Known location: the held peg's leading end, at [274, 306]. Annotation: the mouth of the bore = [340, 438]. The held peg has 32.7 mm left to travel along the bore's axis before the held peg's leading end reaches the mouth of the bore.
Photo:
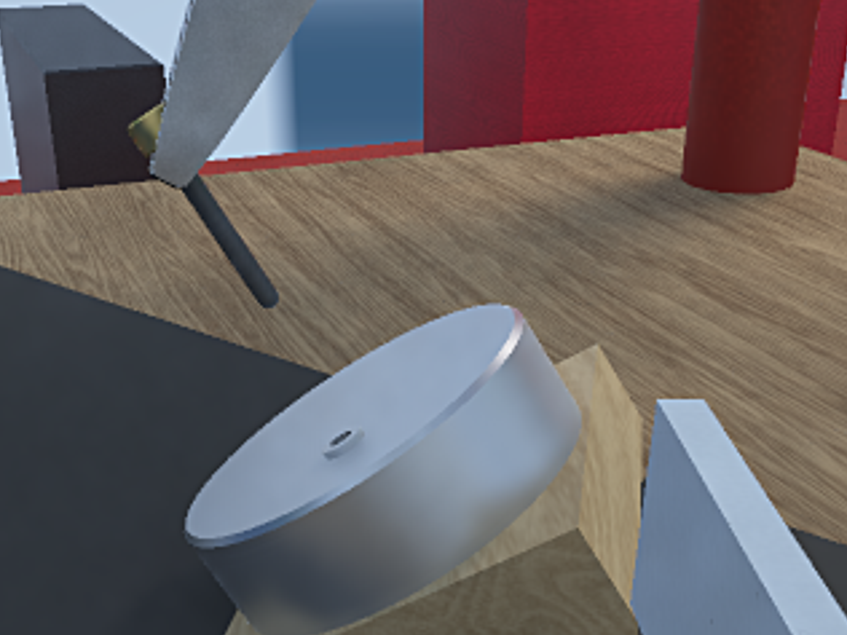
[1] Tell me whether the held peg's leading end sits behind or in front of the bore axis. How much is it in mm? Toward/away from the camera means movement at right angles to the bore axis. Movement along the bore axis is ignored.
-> Can't tell exactly from this view: somewhere between 11 mm in front and 1 mm in front. I'd look again from closer, or from another side.

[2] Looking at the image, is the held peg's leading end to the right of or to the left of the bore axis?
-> Right

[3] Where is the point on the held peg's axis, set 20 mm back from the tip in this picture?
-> [220, 226]

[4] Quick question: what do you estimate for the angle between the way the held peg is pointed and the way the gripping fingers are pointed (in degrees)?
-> 59.6

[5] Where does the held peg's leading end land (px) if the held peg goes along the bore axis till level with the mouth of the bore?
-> [357, 429]

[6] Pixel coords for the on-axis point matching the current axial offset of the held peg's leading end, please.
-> [257, 316]

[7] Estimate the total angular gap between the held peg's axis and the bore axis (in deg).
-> 0.2
